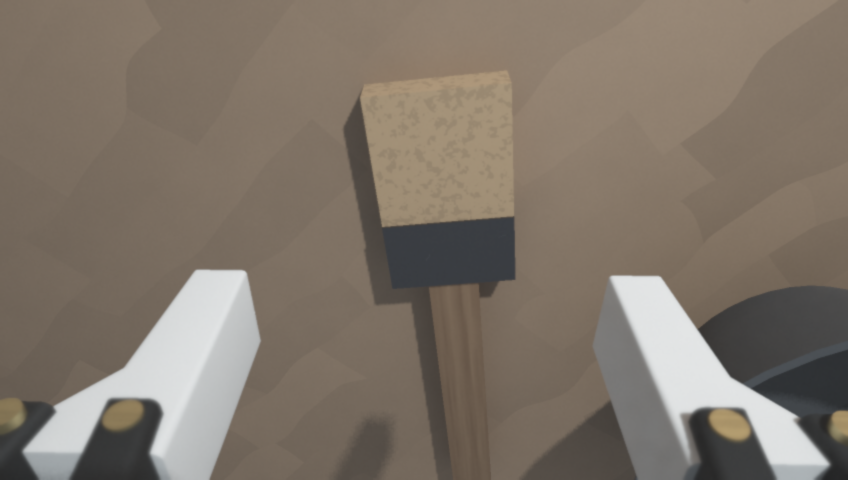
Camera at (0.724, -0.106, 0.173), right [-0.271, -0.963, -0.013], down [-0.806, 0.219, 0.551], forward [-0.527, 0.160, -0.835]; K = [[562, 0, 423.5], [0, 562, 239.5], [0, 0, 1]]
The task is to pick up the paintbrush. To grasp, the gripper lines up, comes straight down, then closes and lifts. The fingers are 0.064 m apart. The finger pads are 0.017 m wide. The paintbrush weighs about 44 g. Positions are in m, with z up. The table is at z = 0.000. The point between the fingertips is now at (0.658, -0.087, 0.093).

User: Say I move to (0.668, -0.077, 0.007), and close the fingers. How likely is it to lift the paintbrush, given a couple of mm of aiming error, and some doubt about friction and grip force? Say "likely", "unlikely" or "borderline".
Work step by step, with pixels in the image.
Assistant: Open fingertips: (286, 107) and (495, 109)
Their height above the table: 0.007 m
Way in: a finger hits the paintbrush at (512, 142).
Answer: unlikely

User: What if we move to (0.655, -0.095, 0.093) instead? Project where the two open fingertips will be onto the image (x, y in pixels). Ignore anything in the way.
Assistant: (299, 313) and (645, 318)

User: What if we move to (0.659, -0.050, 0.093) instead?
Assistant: (77, 343) and (406, 348)

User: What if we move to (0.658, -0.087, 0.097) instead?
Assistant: (248, 322) and (605, 327)

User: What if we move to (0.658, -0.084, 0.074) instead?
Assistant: (265, 253) and (565, 257)

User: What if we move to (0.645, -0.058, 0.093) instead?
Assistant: (151, 382) and (463, 387)

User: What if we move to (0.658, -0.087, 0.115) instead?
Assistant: (216, 402) and (635, 409)

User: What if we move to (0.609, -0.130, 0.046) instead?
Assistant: (505, 298) and (727, 301)

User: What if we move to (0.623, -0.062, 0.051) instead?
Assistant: (267, 320) and (489, 323)
